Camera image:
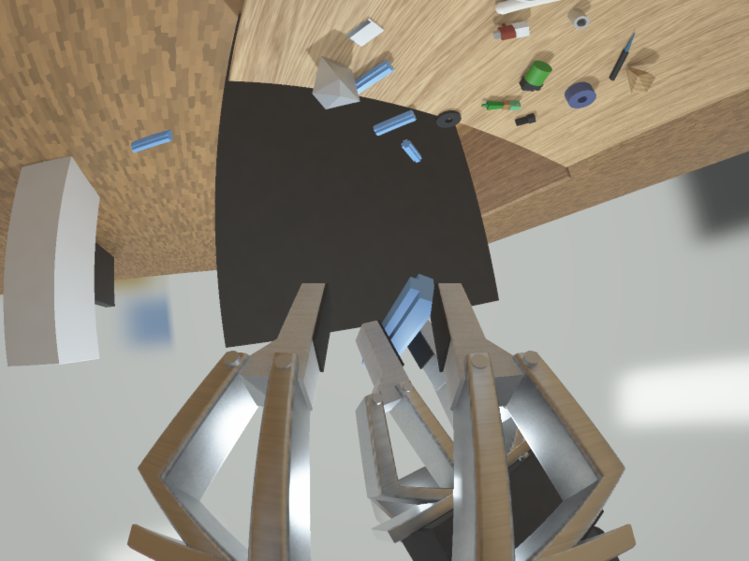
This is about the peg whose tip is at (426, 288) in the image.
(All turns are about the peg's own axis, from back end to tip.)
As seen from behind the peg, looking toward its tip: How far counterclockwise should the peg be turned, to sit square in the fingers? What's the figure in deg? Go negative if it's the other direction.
-32
